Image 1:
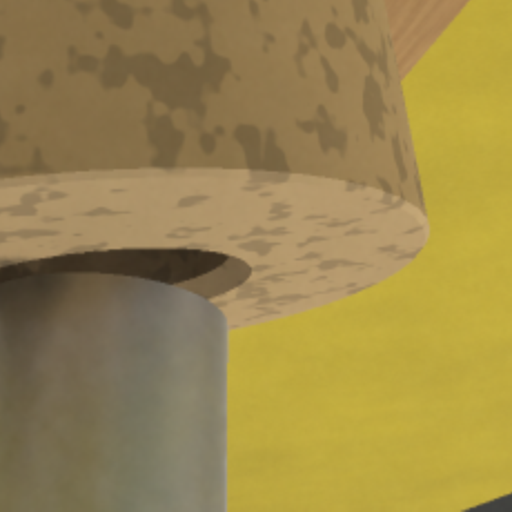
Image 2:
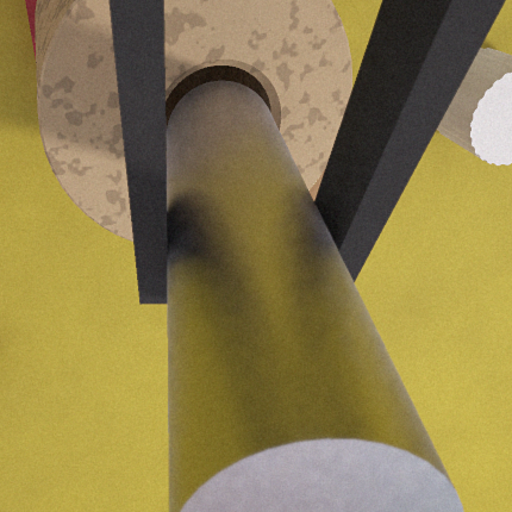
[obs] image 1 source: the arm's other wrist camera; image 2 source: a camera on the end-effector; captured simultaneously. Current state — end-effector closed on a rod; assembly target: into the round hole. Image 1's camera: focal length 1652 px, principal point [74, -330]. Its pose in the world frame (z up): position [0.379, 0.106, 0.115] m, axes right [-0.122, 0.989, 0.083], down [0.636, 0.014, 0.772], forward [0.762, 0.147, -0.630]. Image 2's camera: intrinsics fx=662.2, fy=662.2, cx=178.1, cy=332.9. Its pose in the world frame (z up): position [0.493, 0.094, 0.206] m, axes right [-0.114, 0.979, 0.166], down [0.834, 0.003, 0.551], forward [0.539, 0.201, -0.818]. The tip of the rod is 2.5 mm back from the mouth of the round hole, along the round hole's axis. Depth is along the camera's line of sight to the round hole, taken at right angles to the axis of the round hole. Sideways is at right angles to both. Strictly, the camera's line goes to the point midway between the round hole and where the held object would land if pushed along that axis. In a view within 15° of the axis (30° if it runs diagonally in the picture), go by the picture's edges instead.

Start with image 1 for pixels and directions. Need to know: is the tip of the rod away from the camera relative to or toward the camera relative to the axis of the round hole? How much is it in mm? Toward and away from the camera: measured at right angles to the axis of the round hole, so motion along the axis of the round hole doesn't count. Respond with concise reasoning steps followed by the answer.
Image 1: tip at [100, 319], round hole at [97, 288]
Image 2: tip at [220, 136], round hole at [217, 126]
Let g be the gap along the axis, d the offset away from image 1's camera, and s the offset to the right in image 1
s ≈ 0.0 mm
In image 1 it looks 2.7 mm out along the axis: 0.98 g + 0.21 d = 2.7
In image 2 it looks 2.1 mm out along the axis: 0.45 g + 0.8 d + 0.4 s = 2.1
Solving: g = 2.5 mm, d = 1.2 mm
Answer: Away, 1.2 mm
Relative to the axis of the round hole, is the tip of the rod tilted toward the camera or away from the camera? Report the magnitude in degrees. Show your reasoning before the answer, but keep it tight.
If it were straight, the rod would be seen about 79° from end-on
It's seen about 72° from end-on
Its back end leans 79 - 72 = 7° toward the camera, so its tip points away from the camera
Answer: Away, 7 deg
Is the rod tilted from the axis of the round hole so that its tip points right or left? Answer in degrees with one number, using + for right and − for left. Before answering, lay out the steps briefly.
Tip at [100, 319]
10 mm back along its center line: [93, 433]
If it were straight, that would be at [110, 436]
The difference has a component of 16.7 px left
At about 11.18 px/mm, that's 16.7 / 11.18 = 1.5 mm
Its back end leans asin(1.5 / 10) = 9° that way, so its tip points right
Answer: +9
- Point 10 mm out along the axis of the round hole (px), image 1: [107, 403]
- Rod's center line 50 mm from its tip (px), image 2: [242, 233]
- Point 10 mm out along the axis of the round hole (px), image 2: [228, 146]
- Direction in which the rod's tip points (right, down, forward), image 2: [-0.02, -0.55, 0.83]
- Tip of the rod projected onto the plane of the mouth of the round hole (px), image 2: [217, 132]
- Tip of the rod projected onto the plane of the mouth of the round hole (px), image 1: [97, 291]
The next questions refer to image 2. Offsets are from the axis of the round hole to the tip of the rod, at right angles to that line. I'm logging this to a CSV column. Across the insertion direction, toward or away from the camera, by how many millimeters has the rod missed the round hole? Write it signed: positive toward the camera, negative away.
-1.1
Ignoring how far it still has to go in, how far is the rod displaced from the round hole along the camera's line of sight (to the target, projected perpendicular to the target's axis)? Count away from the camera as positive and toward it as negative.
+1.1 mm
